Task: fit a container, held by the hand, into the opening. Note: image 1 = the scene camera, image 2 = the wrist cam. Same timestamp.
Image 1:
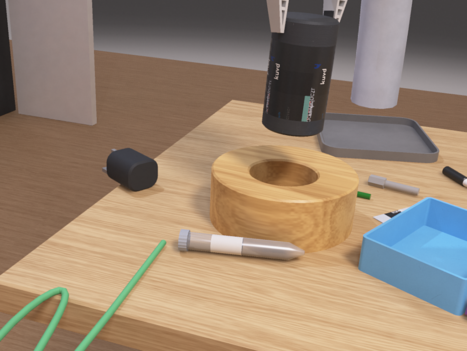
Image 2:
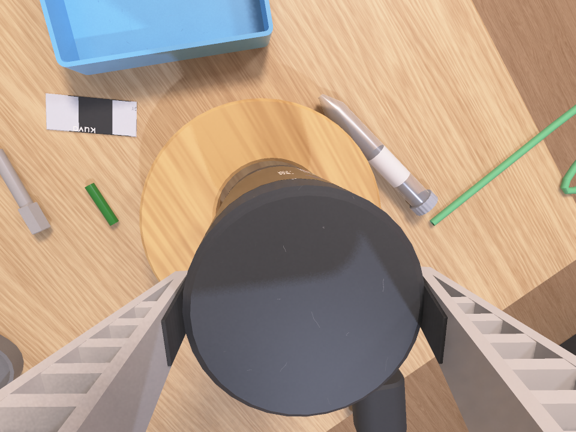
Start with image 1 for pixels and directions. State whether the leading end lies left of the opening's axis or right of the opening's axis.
right
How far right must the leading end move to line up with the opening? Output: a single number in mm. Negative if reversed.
-3.9
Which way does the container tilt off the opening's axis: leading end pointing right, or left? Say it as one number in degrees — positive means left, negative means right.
2
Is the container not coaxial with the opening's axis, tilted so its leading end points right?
no
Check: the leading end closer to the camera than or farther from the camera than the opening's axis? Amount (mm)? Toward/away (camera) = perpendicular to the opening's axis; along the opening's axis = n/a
closer, 4.4 mm
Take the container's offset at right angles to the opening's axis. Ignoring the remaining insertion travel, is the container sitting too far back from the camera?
No.
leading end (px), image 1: (292, 127)
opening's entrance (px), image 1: (283, 171)
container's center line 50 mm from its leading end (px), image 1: (299, 72)
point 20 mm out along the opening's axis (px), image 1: (285, 151)
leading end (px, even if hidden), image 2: (279, 225)
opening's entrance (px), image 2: (272, 217)
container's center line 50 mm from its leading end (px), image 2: (289, 254)
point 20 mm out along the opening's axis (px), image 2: (275, 225)
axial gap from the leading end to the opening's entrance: 45.9 mm
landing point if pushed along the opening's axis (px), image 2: (272, 207)
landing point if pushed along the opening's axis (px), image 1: (287, 174)
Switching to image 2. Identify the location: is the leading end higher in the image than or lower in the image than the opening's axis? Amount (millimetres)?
higher, 5.9 mm
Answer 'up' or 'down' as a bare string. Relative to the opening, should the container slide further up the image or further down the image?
down
